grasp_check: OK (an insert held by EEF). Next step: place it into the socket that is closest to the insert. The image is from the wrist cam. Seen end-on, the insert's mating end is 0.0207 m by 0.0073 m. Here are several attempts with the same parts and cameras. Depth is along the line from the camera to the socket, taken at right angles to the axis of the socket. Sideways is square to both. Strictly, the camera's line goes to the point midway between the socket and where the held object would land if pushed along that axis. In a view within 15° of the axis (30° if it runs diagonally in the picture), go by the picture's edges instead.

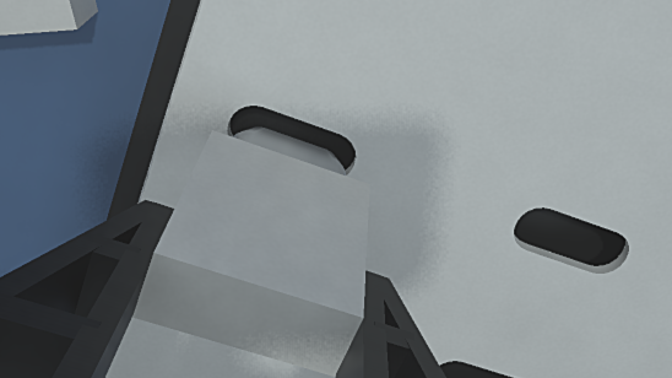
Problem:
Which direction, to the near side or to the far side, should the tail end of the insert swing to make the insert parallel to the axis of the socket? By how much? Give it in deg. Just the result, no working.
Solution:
0 deg
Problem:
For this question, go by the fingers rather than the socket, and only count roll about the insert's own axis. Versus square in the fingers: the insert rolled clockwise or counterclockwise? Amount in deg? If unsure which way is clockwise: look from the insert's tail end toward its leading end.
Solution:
0 deg
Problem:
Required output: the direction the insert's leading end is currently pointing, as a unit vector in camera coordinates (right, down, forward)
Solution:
[-0.02, -0.42, 0.91]

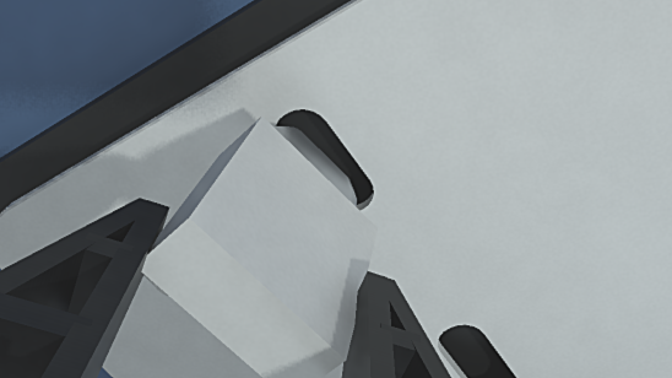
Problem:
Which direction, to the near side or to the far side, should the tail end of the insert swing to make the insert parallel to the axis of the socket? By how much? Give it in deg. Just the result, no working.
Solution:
Far side, 4 deg
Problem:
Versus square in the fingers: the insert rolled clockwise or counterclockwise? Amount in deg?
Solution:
Clockwise, 24 deg
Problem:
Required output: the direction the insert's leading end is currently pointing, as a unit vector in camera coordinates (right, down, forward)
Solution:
[0.09, -0.36, 0.93]

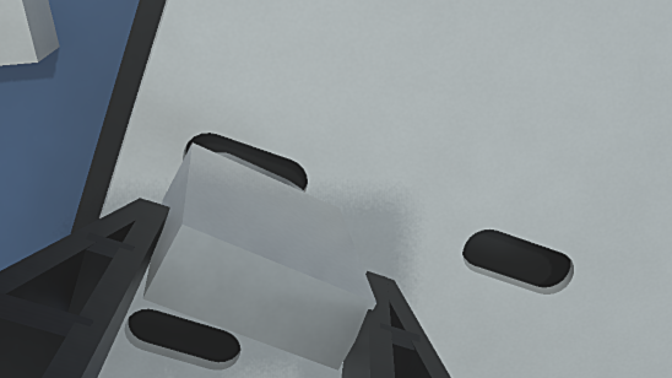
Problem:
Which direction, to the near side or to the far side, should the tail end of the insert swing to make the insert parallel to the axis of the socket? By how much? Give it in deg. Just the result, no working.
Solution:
Far side, 9 deg
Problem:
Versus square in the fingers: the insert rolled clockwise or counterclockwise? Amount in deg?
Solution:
Clockwise, 8 deg
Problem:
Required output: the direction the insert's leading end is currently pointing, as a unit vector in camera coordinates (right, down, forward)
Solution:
[-0.23, -0.25, 0.94]

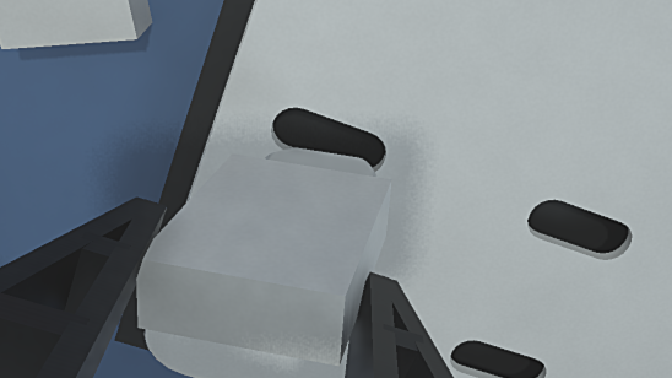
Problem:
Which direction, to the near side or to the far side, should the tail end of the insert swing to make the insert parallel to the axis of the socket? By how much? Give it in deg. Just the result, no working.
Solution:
Far side, 3 deg
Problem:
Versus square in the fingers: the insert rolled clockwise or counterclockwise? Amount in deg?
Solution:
Counterclockwise, 17 deg
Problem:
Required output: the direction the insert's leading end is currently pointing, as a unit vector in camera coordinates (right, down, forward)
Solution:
[0.16, -0.34, 0.93]

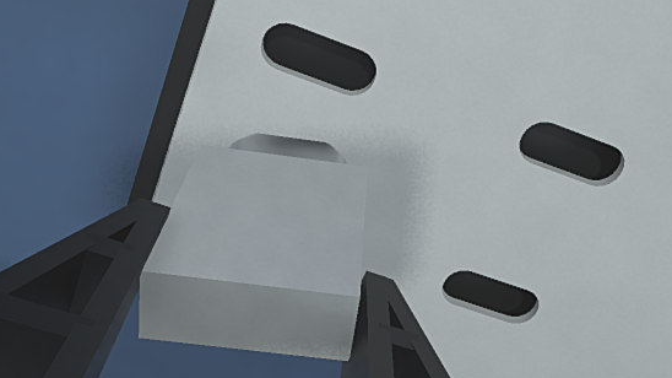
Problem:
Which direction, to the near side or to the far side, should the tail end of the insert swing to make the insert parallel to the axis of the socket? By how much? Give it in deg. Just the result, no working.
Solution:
0 deg
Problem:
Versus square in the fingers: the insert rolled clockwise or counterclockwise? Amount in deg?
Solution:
Counterclockwise, 13 deg
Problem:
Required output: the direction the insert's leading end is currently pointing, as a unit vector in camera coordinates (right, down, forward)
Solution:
[-0.02, -0.42, 0.91]

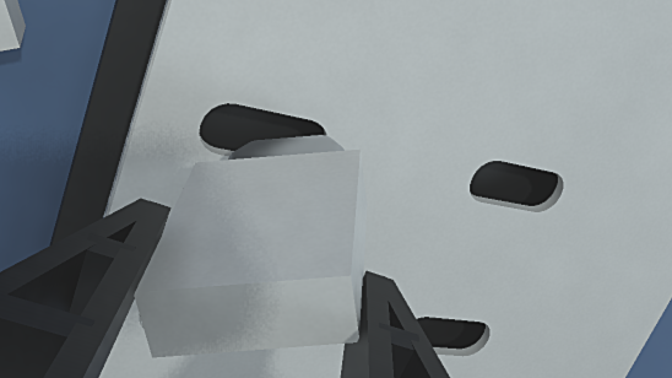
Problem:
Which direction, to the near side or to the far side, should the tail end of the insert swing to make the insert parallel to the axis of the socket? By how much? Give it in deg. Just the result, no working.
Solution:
Far side, 7 deg
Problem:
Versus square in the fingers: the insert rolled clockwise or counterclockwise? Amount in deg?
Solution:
Counterclockwise, 27 deg
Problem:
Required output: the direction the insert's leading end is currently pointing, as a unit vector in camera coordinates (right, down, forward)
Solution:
[-0.02, -0.42, 0.91]

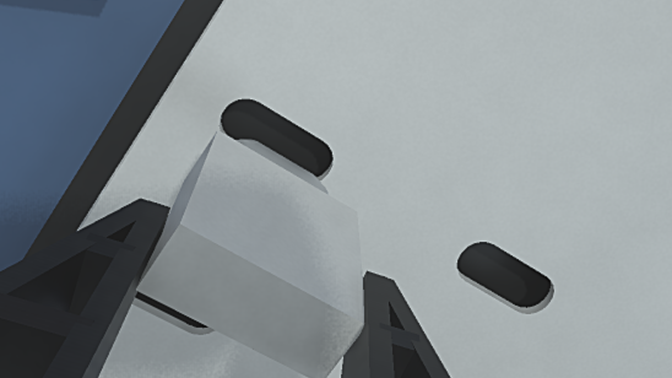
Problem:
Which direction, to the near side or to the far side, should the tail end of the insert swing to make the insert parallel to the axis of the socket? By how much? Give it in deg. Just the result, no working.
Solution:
0 deg
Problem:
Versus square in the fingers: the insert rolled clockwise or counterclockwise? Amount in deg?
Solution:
Clockwise, 13 deg
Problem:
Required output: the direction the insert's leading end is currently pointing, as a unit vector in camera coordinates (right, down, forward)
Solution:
[-0.10, -0.31, 0.95]
